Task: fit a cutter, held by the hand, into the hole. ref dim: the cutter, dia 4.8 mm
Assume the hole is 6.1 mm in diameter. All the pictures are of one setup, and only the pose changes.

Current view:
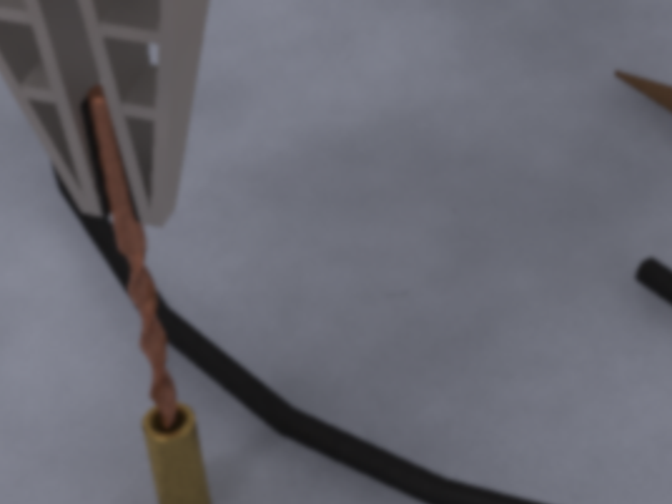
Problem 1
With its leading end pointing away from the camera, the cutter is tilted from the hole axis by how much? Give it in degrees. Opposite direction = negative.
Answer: 0
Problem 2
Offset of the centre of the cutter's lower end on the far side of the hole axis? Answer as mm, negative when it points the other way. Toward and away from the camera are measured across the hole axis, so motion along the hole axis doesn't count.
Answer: 0.0
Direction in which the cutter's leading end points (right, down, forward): [0.11, 0.80, 0.59]

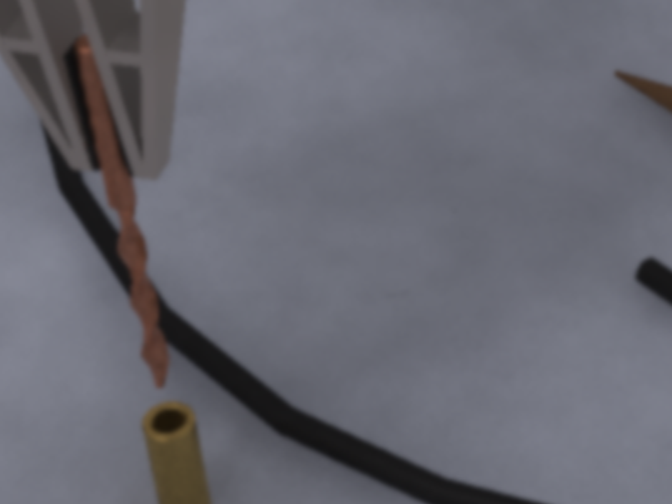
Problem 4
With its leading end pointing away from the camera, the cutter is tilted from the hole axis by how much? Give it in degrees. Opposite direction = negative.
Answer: 0
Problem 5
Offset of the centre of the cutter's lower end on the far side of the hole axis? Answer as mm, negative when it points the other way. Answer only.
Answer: 0.0
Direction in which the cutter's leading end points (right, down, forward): [0.12, 0.80, 0.58]

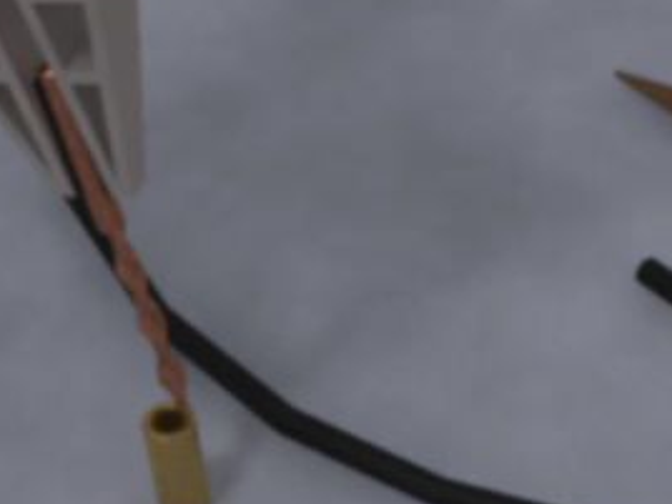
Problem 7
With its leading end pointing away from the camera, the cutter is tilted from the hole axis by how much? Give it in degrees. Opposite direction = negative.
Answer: -6
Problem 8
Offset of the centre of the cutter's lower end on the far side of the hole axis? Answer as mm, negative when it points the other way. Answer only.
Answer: 0.6
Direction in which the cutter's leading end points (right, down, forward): [0.26, 0.82, 0.51]

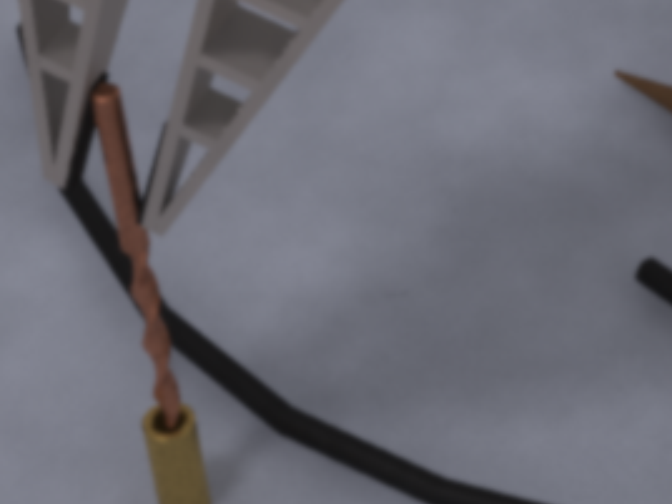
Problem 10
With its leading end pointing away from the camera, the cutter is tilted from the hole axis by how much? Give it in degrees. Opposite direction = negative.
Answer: 0
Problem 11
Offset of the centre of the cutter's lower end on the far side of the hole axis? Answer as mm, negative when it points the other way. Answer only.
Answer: -0.4
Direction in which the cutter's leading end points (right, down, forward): [0.11, 0.80, 0.59]

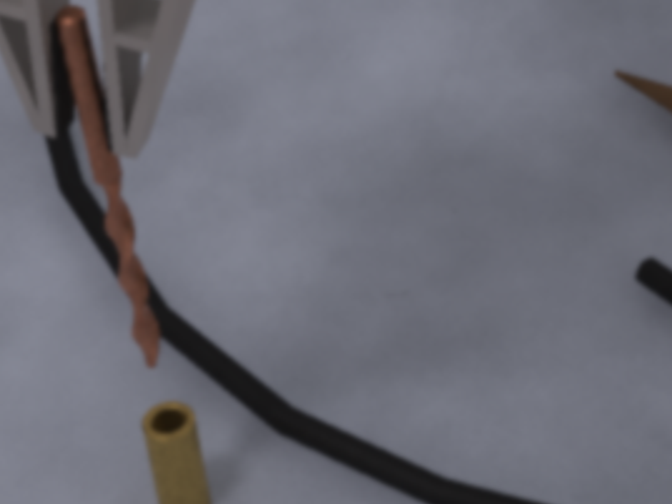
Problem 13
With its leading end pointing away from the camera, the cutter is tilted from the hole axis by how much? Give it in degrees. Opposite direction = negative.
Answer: -1
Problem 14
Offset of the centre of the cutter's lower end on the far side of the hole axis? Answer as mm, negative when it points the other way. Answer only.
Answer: -1.0
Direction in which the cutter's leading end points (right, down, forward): [0.13, 0.81, 0.57]

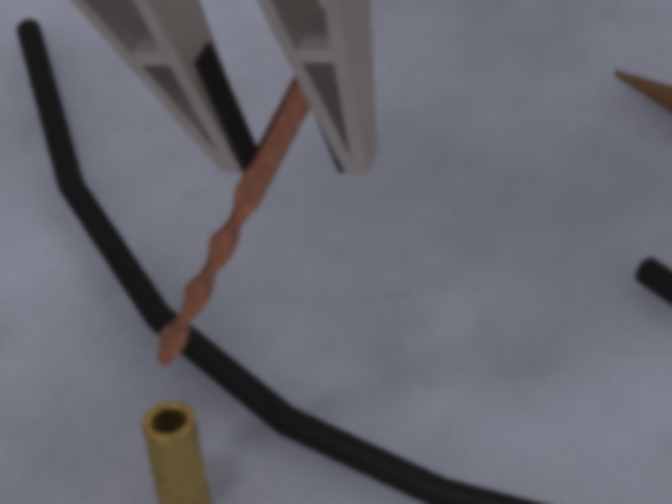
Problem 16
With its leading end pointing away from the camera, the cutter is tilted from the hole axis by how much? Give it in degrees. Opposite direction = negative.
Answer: 8
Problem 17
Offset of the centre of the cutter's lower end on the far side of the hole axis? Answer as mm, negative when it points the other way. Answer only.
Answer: 3.3
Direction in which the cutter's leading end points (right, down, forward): [-0.37, 0.73, 0.57]

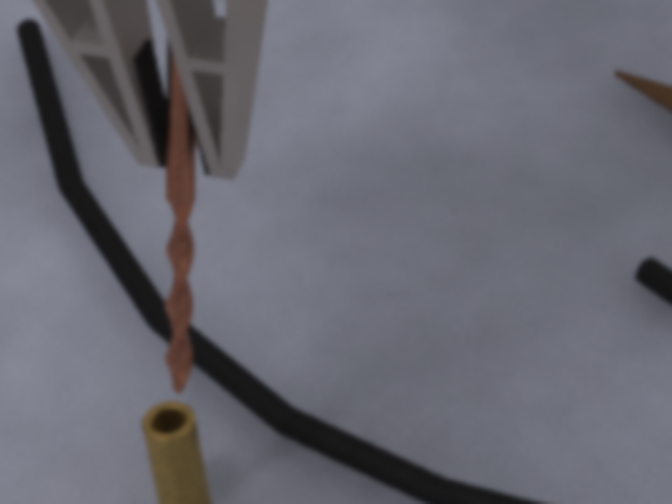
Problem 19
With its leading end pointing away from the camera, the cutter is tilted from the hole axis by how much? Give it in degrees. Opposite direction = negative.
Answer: -1
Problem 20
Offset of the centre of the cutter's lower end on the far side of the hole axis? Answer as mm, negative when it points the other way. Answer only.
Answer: -1.8
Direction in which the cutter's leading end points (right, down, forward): [-0.04, 0.83, 0.55]

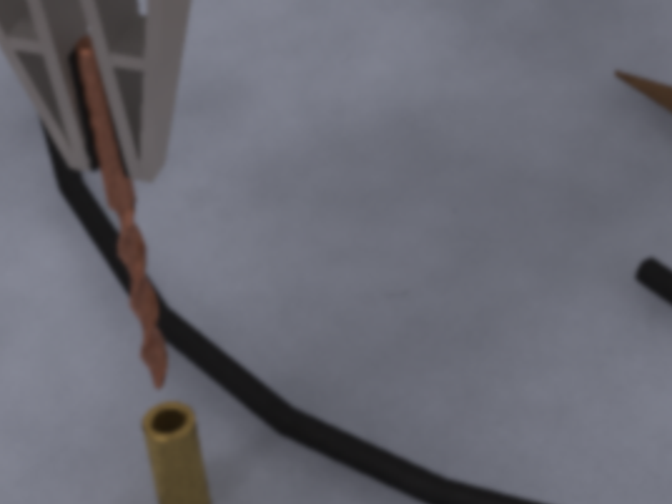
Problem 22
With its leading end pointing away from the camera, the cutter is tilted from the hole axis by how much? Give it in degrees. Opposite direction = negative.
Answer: 0
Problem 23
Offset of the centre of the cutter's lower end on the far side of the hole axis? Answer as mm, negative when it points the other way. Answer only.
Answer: -0.3
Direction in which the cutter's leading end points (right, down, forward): [0.11, 0.80, 0.59]
